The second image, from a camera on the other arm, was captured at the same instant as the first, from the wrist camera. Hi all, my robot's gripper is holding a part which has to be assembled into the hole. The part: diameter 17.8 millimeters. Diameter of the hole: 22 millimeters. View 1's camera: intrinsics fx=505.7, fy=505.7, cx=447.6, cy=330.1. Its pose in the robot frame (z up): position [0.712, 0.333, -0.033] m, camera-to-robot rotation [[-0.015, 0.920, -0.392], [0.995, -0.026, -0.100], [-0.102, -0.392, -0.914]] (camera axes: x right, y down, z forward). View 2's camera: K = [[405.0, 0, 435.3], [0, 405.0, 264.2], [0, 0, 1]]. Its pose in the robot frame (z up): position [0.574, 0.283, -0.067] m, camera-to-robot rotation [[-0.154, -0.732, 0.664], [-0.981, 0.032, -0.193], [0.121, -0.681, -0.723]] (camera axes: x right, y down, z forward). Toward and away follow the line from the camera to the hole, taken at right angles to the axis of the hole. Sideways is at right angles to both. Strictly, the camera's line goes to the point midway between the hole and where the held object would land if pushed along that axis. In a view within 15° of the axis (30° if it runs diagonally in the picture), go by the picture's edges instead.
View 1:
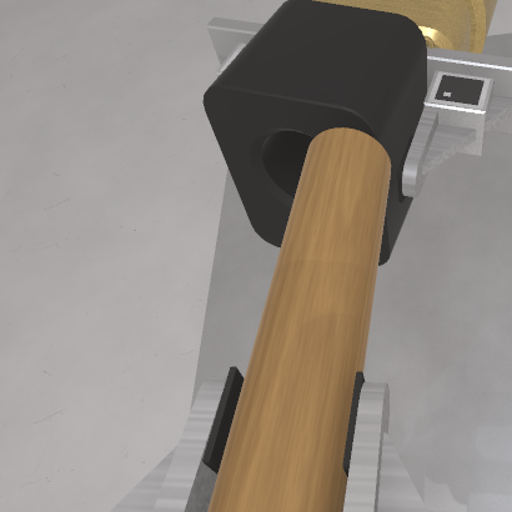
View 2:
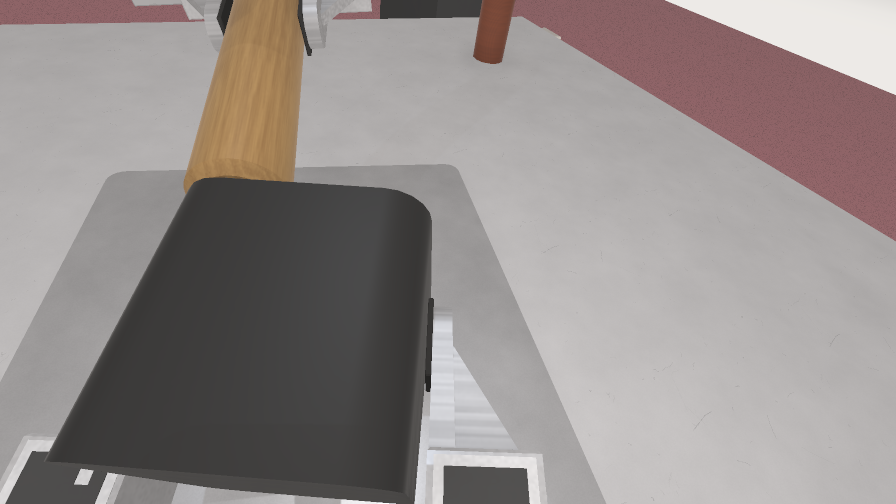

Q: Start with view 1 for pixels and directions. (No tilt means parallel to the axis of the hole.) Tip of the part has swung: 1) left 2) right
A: 1

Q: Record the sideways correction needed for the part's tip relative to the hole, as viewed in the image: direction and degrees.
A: Right, 10°

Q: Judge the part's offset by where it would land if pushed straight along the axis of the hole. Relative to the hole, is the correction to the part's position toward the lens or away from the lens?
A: Away from the lens

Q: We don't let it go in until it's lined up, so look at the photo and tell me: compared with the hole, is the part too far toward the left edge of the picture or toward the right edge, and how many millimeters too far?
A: Toward the right edge, 7 mm

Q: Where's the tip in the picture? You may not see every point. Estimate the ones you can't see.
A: (350, 157)

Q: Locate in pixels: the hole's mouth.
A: (302, 176)

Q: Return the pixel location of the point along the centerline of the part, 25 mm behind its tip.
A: (333, 245)

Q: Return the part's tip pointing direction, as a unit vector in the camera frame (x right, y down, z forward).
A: [0.03, -0.84, 0.54]

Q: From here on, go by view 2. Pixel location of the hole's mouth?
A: (328, 254)

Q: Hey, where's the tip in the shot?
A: (239, 203)

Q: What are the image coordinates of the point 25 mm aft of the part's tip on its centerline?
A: (254, 114)

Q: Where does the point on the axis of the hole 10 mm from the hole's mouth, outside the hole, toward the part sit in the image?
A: (338, 215)

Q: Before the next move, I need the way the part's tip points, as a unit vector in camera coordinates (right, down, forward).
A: [0.13, 0.83, -0.54]

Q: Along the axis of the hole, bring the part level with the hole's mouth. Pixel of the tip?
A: (233, 215)

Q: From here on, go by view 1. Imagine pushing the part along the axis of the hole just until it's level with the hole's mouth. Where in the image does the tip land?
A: (355, 150)
